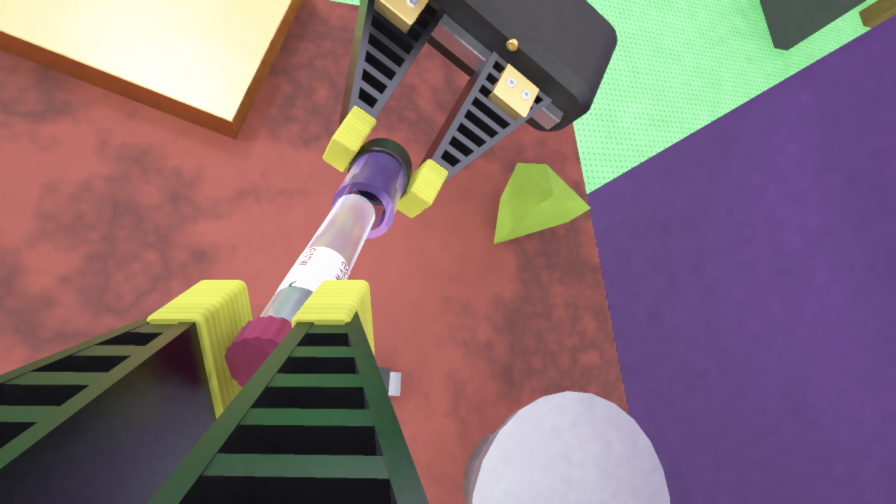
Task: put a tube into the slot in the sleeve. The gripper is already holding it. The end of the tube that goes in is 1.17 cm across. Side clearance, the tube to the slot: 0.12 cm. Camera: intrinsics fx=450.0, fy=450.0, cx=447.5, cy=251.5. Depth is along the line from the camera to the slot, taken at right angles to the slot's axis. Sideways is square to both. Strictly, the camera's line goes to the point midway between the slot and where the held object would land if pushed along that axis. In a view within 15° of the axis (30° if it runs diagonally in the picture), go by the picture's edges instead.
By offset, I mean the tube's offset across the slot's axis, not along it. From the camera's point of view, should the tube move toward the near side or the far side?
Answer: Toward the far side.

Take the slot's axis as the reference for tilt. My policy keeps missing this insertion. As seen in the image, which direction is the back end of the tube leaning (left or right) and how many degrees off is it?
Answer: Left, 2 degrees

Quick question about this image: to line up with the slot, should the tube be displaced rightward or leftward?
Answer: It should be displaced rightward.

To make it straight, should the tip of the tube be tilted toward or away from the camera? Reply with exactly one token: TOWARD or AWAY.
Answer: AWAY

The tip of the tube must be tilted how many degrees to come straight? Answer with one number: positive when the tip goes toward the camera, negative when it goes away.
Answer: -2°

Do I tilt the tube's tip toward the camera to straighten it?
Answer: No.
